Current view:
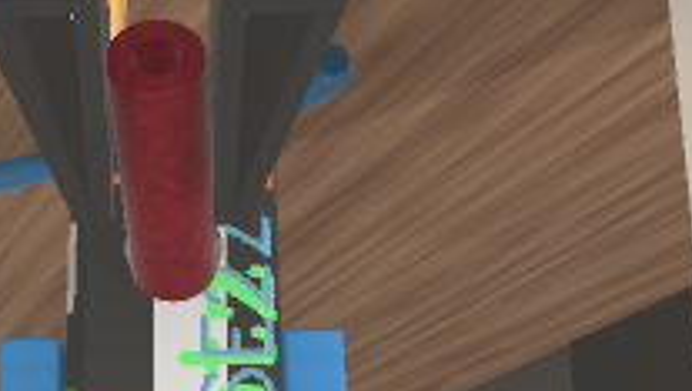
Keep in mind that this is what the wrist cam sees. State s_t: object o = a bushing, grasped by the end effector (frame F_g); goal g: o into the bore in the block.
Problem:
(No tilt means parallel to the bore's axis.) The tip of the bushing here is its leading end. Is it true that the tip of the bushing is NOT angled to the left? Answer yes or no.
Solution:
yes
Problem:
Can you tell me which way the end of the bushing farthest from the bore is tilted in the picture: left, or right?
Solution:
Left
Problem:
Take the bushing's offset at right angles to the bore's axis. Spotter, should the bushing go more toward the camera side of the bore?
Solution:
No
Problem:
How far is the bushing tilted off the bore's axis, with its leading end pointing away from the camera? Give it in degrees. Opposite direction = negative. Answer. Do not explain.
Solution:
-4
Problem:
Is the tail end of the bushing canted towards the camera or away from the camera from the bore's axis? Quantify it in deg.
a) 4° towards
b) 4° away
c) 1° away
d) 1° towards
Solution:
b
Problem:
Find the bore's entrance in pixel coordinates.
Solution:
[174, 247]
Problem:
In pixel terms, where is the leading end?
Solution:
[174, 265]
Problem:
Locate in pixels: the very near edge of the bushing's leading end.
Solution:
[174, 301]
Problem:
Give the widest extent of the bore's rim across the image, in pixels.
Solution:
98 px
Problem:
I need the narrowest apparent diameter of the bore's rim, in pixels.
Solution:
84 px
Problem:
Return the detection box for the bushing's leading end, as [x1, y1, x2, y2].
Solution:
[131, 230, 217, 301]
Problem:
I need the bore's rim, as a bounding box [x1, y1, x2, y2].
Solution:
[125, 205, 222, 289]
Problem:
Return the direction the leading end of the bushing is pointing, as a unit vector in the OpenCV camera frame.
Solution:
[0.06, 0.53, 0.84]
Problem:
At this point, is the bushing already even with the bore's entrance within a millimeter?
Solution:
yes
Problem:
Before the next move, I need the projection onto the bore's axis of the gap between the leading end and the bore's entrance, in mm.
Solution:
0.5 mm
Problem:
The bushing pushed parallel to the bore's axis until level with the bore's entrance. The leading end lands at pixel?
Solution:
[174, 268]
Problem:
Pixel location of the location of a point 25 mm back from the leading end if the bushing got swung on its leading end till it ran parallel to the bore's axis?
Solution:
[173, 104]
